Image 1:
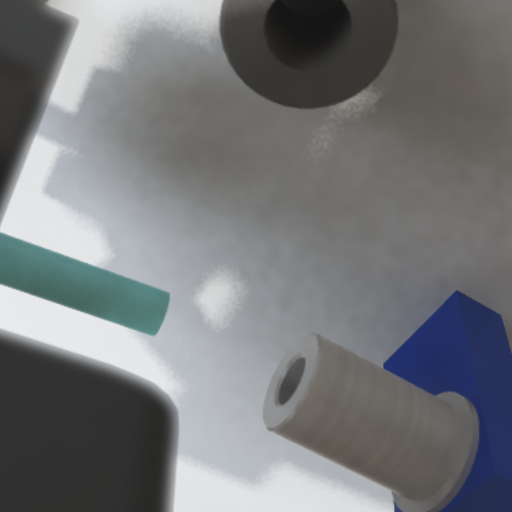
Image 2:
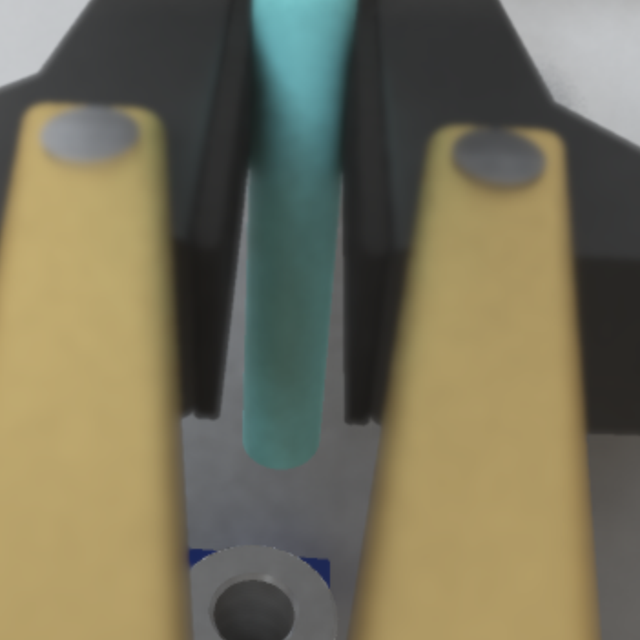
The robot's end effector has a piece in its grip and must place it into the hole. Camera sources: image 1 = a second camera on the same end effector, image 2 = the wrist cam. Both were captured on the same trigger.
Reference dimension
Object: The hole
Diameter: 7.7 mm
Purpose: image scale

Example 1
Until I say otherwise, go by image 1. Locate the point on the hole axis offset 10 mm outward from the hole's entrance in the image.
(231, 350)
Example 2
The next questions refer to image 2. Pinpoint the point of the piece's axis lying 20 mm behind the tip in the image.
(290, 260)
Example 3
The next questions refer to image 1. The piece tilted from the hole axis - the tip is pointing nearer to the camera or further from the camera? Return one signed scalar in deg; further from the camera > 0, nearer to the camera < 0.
2
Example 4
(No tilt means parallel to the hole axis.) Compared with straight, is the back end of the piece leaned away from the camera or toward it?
Toward the camera
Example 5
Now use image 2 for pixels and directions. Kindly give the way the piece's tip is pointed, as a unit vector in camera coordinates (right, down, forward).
[-0.08, 0.83, 0.55]
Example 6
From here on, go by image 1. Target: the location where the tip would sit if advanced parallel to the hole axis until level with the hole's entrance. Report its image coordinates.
(289, 380)
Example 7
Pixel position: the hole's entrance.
(289, 379)
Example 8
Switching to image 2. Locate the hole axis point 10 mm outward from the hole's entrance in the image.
(266, 535)
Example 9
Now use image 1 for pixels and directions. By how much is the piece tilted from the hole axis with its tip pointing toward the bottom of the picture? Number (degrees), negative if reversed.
-8
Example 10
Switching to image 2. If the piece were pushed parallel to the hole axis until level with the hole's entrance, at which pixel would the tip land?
(254, 610)
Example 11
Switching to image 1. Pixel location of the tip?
(160, 314)
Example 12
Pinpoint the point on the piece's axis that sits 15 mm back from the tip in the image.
(60, 279)
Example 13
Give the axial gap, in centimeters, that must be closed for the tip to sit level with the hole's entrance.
2.19 cm
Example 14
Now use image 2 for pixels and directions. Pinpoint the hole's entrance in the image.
(254, 610)
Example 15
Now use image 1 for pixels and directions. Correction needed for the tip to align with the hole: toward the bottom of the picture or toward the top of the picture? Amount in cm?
0.00 cm
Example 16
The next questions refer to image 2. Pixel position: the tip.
(281, 437)
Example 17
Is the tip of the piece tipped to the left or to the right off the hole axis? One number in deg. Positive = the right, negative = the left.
4
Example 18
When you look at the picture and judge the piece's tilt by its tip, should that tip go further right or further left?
The tip should go further left.
